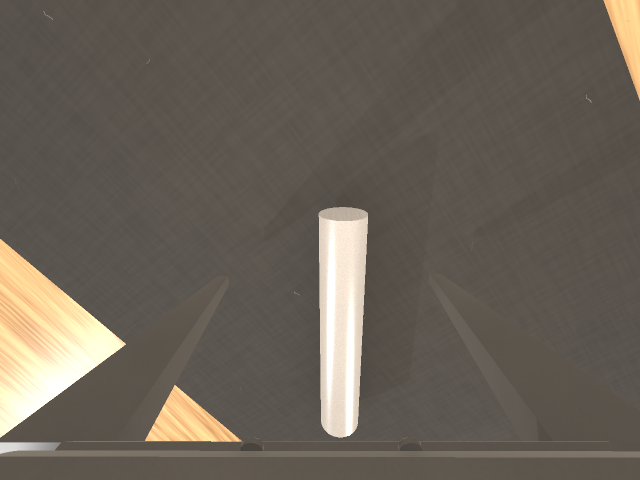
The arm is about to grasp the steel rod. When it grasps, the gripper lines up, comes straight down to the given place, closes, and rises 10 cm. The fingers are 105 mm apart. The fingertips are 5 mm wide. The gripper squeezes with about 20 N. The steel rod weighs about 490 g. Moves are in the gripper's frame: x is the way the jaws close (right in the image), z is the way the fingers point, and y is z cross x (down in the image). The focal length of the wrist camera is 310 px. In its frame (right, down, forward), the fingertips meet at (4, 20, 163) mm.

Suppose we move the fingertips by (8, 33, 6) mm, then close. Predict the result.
It's held firmly, and lifts cleanly.
